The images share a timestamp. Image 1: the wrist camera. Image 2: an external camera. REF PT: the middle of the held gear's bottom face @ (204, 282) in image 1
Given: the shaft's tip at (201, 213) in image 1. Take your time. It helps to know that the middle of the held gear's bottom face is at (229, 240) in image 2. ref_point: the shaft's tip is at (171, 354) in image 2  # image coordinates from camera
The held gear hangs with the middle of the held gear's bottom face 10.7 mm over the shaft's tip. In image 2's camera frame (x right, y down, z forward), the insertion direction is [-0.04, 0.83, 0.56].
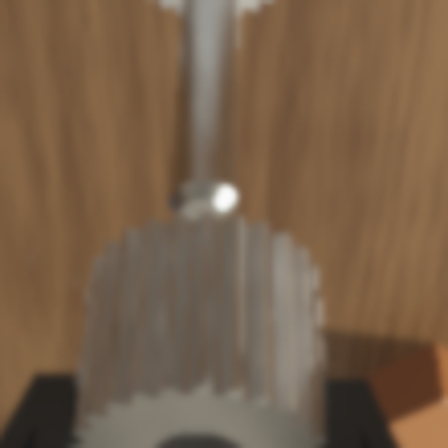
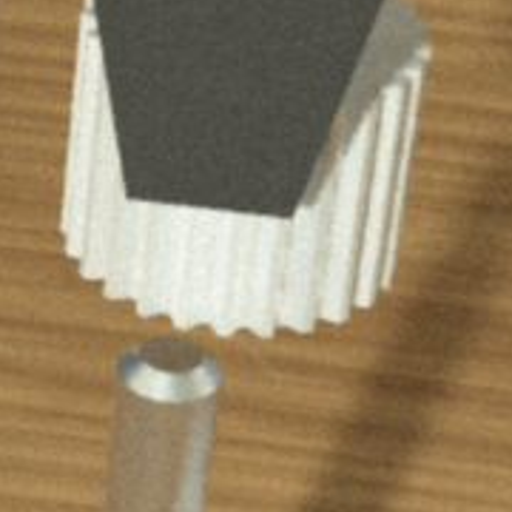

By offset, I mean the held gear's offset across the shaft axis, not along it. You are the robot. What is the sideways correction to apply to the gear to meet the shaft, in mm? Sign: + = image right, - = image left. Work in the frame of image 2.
-3.1 mm
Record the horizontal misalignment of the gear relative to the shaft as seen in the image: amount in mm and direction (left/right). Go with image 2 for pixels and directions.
3.1 mm right
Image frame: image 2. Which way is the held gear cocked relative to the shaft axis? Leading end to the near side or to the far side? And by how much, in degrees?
0°
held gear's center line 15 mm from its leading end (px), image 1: (199, 428)
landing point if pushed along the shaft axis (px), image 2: (213, 365)
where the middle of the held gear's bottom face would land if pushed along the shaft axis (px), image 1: (207, 195)
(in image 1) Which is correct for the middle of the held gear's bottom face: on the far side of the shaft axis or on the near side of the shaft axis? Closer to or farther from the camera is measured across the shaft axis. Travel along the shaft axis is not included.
near side
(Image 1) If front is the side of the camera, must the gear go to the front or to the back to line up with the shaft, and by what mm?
To the back, 3.1 mm.
